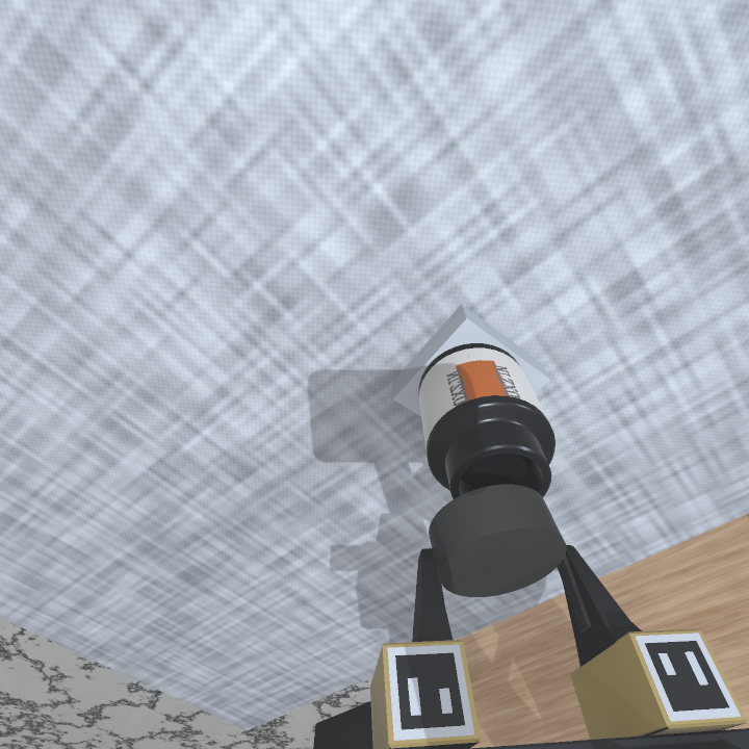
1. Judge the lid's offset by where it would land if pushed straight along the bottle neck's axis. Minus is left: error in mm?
-7 mm
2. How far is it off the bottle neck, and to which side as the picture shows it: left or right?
7 mm to the left
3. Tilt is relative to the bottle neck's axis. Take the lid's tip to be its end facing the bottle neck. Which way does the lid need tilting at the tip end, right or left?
Right
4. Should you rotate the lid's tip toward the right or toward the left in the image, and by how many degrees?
Toward the right, 5.1°
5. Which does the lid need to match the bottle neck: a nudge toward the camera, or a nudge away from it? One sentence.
It needs a nudge toward the camera.
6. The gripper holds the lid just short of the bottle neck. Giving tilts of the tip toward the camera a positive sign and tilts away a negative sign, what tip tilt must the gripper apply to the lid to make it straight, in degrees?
-9.8°
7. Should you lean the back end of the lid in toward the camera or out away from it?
toward
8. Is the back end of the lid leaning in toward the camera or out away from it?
away
